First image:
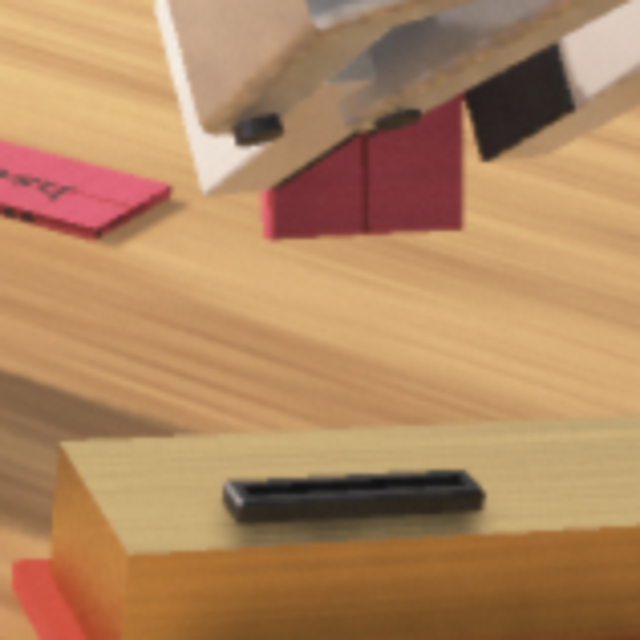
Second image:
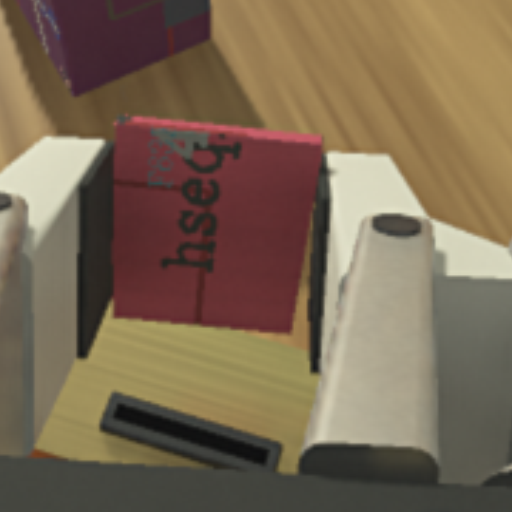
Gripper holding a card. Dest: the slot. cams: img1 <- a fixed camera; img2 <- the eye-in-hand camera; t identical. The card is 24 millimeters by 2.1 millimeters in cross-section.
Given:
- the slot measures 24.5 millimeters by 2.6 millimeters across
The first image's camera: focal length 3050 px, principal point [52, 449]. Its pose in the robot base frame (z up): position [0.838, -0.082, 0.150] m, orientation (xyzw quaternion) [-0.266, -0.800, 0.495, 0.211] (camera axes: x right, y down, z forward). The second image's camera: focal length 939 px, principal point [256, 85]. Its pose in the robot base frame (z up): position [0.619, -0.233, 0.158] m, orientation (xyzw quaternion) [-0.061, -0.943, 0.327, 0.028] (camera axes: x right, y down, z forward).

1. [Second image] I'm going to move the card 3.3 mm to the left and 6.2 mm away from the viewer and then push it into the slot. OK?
Not yet. That move goes the wrong way. Tilt the card's back end 7° to the left and 17° toward the viewer, pivoting on its leading end. Roll it 13° clockwise, as seen from its back end. Move the card 3.3 mm to the left and 6.2 mm toward the viewer. Then push it straight in.
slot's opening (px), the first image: [355, 485]
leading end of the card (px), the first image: [364, 234]
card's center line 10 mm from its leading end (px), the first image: [363, 138]
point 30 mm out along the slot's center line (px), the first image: [389, 219]
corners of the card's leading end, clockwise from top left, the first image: [262, 239], [452, 229], [464, 230], [273, 240]
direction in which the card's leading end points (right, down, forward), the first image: [0.02, 0.99, 0.12]
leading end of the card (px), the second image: [202, 321]
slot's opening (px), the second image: [190, 433]
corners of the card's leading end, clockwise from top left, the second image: [114, 307], [291, 324], [291, 336], [111, 318]
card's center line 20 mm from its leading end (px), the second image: [212, 208]
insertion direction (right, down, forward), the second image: [-0.01, 0.62, 0.78]
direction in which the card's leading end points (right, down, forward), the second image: [-0.10, 0.83, 0.55]
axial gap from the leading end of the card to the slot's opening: 25.6 mm
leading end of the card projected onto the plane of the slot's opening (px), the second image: [207, 391]
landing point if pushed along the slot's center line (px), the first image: [337, 456]
